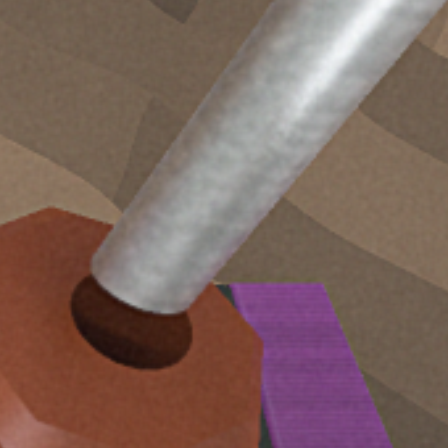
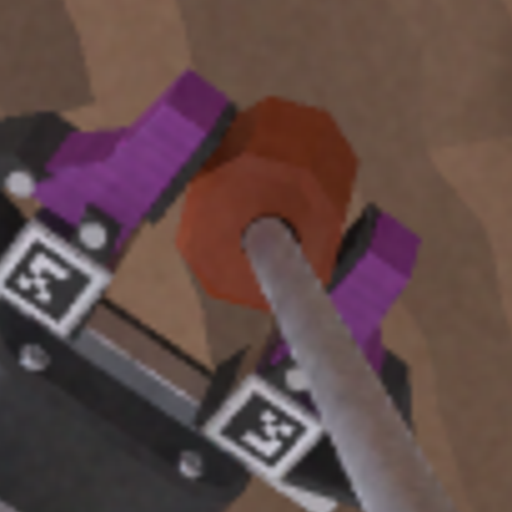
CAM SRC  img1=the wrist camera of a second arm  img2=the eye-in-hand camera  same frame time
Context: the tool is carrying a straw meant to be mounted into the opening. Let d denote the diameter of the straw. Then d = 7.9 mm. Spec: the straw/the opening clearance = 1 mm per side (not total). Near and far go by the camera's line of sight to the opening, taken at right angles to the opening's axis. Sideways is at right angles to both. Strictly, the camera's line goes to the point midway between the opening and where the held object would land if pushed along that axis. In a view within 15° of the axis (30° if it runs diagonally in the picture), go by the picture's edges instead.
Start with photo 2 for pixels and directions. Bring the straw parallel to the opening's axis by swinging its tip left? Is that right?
No
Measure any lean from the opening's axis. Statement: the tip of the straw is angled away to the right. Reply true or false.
false
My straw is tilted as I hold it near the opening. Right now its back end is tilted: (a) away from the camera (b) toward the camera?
b
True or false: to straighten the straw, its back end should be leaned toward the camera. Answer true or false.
false
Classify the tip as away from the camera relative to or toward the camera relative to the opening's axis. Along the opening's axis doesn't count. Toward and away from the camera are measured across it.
Toward
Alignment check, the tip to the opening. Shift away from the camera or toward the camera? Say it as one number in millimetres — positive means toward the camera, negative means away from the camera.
-2
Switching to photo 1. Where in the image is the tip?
(140,280)
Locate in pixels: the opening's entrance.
(130,318)
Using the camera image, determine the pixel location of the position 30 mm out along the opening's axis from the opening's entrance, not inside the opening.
(446,46)
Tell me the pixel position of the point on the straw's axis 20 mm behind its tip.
(315,52)
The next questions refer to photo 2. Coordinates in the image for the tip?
(267,241)
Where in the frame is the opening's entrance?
(270,242)
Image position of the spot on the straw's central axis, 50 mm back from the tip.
(309,320)
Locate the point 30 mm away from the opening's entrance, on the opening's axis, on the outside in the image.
(245,318)
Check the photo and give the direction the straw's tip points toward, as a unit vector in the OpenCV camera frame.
[-0.23, -0.16, 0.96]
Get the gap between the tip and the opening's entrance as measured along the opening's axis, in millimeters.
4 mm
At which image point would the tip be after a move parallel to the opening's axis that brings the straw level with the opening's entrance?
(270,232)
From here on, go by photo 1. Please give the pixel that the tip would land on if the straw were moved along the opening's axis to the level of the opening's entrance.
(113,304)
